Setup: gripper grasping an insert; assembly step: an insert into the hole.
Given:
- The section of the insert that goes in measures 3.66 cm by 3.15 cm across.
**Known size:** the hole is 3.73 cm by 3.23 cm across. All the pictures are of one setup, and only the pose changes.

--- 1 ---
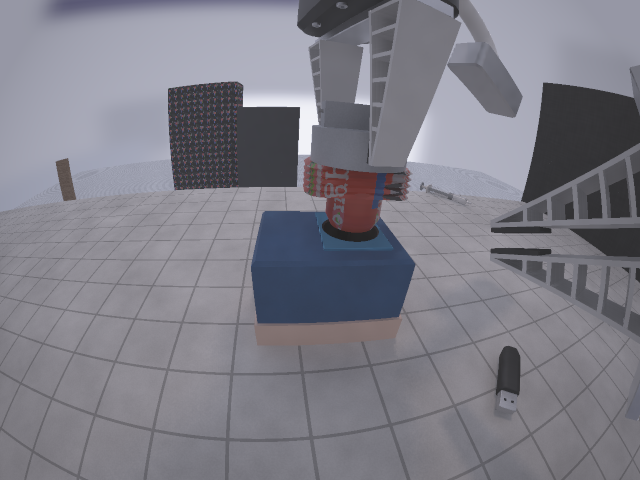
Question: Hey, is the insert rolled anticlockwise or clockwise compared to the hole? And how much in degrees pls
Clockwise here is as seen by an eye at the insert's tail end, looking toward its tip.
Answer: 0°

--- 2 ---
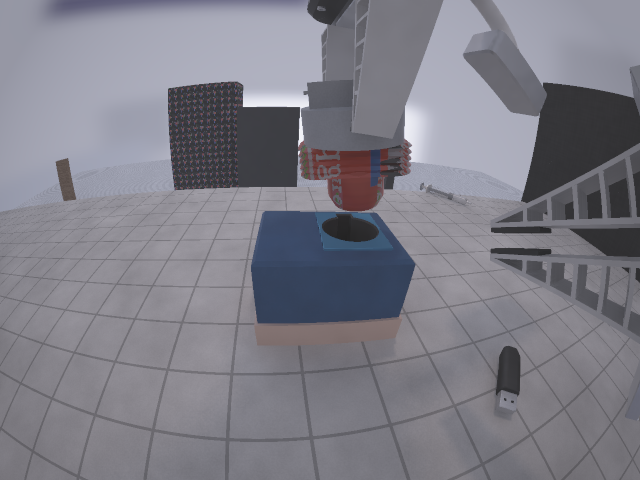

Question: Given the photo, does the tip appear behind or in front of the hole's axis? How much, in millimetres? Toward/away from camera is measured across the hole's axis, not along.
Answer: behind, 2.0 mm

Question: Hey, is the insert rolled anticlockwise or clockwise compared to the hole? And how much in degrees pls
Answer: clockwise, 7°

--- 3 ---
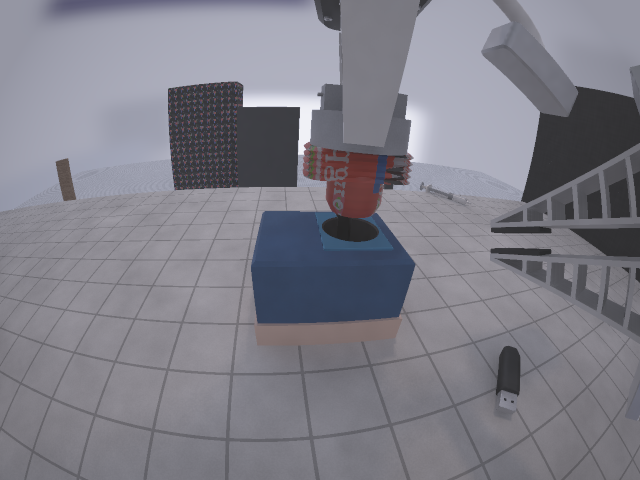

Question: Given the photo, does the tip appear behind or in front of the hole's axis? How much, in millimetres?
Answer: 0.0 mm

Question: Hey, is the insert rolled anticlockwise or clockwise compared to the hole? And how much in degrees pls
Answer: 0°

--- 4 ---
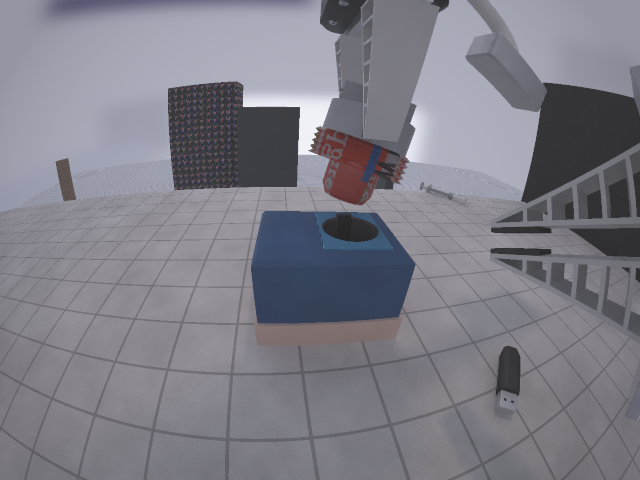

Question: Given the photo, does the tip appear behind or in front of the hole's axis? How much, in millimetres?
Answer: behind, 12.7 mm

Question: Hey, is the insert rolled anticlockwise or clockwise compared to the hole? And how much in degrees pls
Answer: clockwise, 17°

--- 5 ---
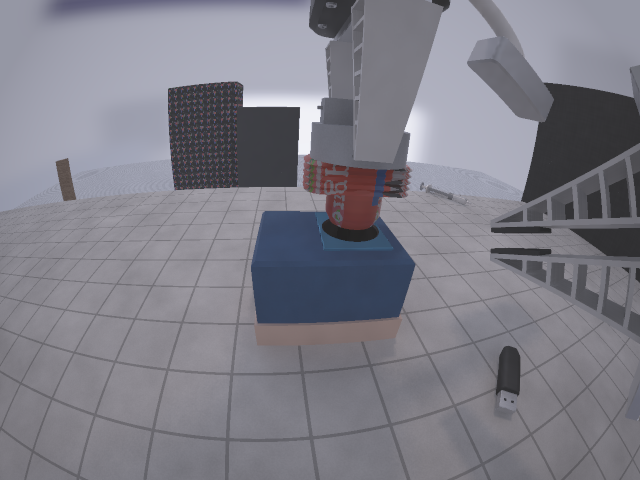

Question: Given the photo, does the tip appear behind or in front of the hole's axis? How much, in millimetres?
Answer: 0.0 mm

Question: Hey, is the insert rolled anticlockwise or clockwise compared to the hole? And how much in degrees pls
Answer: 0°

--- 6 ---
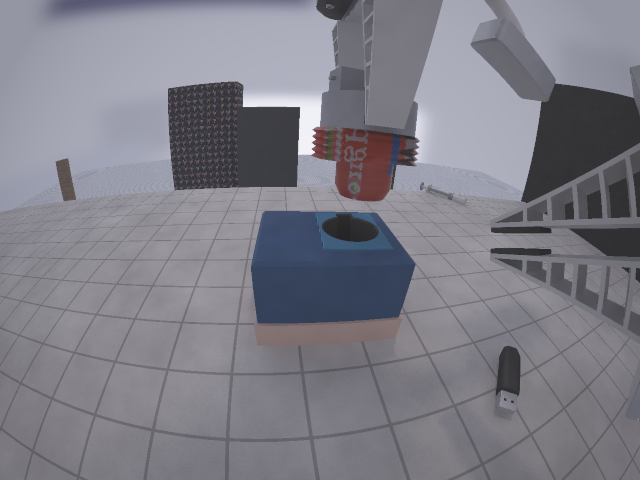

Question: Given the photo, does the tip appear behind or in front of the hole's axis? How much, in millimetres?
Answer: behind, 1.0 mm

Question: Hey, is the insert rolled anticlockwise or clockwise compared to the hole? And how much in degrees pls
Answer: anticlockwise, 12°

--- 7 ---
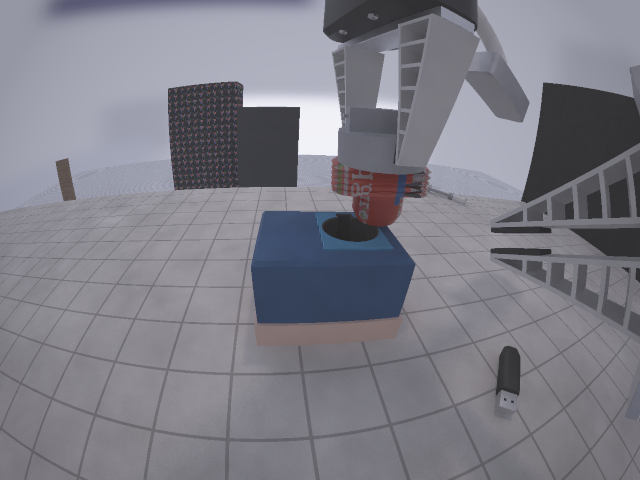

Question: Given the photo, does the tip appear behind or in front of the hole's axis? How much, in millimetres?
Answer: behind, 15.6 mm

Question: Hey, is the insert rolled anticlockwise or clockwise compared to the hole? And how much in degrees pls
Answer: clockwise, 4°

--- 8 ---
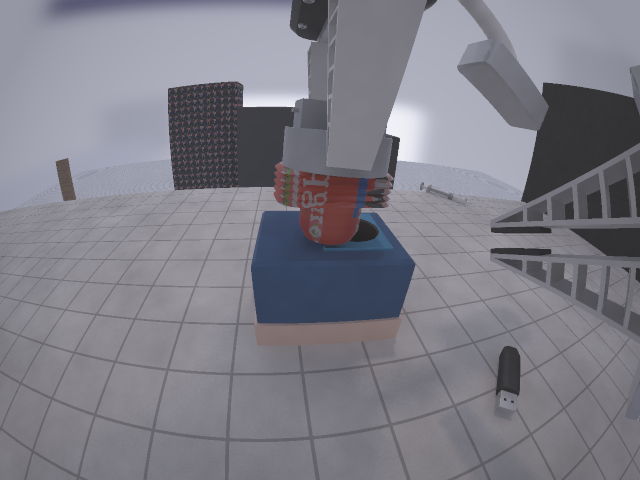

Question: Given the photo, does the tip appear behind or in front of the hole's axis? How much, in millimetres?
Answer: in front, 15.6 mm

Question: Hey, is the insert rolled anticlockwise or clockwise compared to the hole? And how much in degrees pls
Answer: anticlockwise, 11°
